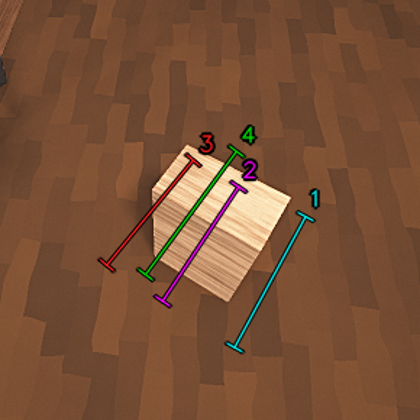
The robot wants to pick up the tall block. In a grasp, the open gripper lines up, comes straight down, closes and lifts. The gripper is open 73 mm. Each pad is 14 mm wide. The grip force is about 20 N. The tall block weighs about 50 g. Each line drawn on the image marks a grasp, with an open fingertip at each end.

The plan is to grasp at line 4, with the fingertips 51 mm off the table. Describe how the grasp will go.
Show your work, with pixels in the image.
Open fingertips: (145, 274) and (236, 151)
Way in: clear.
The fingers overlap it by 20 mm from their tips.
Width at the pads: 25 mm
Once gripped, the pads press on it head-on.
Weight: about 50 g
Center of mass: (209, 232), 9 mm horizontally from the middle of where it's gripped
The pads can hold that.
Answer: It's held firmly, and lifts cleanly.
